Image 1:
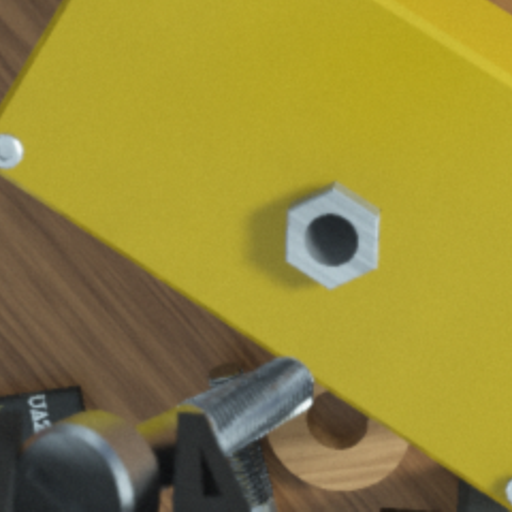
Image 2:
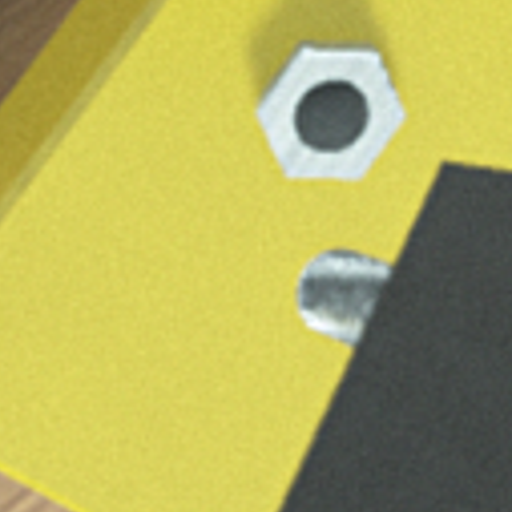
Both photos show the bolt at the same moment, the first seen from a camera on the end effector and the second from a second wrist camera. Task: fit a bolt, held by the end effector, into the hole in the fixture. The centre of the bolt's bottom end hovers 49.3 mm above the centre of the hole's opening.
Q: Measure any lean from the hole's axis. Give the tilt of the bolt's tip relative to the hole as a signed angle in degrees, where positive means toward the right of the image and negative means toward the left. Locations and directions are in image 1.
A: +19°
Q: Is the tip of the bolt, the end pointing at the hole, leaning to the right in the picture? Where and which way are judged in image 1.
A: Yes
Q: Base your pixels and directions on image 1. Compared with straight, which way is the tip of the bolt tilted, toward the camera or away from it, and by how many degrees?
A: Away from the camera, 7°
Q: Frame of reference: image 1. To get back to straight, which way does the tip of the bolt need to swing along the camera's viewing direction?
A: Toward the camera
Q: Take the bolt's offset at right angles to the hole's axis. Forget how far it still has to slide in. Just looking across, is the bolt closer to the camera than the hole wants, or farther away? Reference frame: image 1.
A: farther away
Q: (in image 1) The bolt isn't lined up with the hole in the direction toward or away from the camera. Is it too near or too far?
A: Too far
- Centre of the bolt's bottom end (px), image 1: [289, 385]
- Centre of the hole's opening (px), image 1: [331, 240]
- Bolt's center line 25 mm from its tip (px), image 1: [204, 429]
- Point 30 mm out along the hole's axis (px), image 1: [309, 310]
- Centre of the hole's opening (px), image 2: [331, 116]
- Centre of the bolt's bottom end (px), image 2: [334, 289]
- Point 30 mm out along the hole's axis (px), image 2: [348, 213]
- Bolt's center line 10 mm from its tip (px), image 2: [364, 302]
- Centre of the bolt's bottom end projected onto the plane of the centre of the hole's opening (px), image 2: [309, 114]
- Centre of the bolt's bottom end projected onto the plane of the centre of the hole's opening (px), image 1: [330, 255]
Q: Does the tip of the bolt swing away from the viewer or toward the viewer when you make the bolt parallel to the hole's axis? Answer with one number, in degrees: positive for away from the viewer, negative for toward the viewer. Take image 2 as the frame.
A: -14
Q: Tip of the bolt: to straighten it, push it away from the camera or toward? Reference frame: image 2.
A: Toward
